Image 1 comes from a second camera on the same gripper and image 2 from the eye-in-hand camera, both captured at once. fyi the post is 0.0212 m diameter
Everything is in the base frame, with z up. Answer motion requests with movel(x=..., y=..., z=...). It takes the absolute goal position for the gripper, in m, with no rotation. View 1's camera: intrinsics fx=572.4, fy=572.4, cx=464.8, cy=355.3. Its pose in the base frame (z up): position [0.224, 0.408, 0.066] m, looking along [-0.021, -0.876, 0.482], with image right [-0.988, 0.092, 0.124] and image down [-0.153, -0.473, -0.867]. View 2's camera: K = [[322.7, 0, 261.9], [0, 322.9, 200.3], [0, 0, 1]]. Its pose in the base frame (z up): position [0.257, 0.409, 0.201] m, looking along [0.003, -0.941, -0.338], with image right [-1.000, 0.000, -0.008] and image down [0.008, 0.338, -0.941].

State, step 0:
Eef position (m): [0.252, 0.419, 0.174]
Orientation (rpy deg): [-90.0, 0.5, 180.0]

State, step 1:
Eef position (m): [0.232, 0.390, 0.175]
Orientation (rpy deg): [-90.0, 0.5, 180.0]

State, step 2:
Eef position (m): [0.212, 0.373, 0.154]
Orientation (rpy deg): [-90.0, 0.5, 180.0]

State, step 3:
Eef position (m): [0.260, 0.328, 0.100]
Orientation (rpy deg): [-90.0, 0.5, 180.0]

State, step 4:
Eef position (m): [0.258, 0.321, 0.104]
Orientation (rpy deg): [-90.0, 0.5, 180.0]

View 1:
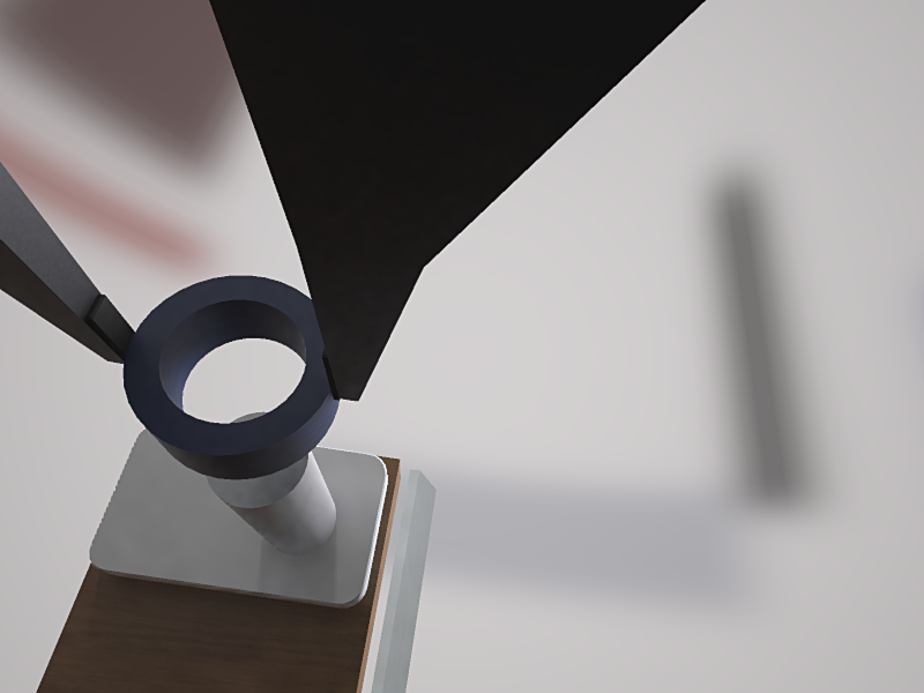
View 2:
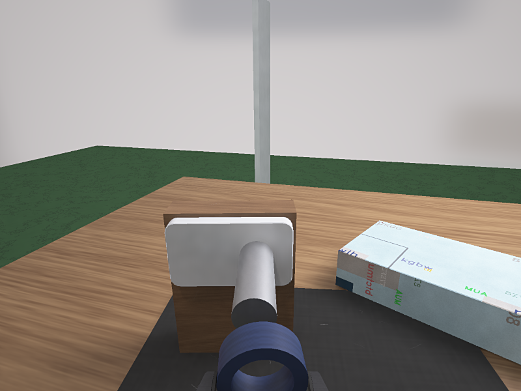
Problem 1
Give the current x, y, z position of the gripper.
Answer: [0.258, 0.321, 0.104]
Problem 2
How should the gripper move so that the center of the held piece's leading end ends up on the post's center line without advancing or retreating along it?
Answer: movel(x=0.261, y=0.321, z=0.100)
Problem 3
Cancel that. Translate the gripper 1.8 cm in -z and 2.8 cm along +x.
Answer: movel(x=0.286, y=0.321, z=0.086)
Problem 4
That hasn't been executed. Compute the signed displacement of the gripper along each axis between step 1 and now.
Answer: [0.026, -0.069, -0.071]
